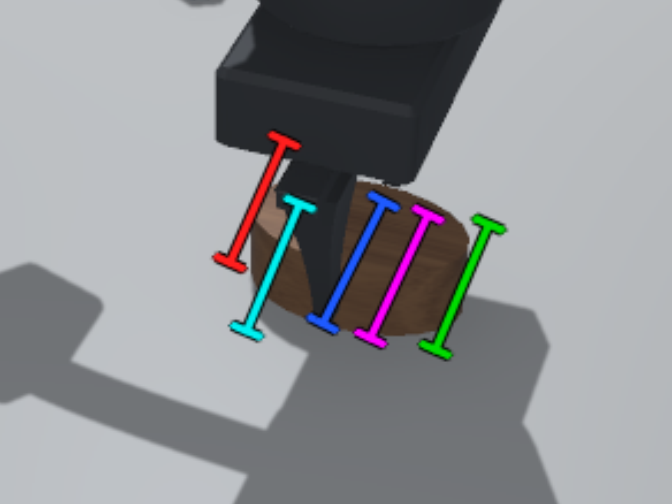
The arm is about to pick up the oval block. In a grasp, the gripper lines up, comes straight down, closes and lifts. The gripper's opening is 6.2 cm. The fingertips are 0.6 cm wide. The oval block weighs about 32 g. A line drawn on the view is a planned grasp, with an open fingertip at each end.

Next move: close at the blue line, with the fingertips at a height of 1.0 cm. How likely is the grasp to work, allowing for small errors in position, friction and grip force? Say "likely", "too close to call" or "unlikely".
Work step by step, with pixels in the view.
Open fingertips: [322, 323] and [383, 201]
Way in: clear.
The fingers overlap it by 1.5 cm from their tips.
Width at the pads: 4.0 cm
Once gripped, the pads press on it head-on.
Weight: about 32 g
Center of mass: [357, 255], 0.1 cm horizontally from the middle of where it's gripped
The pads can hold that.
Answer: likely
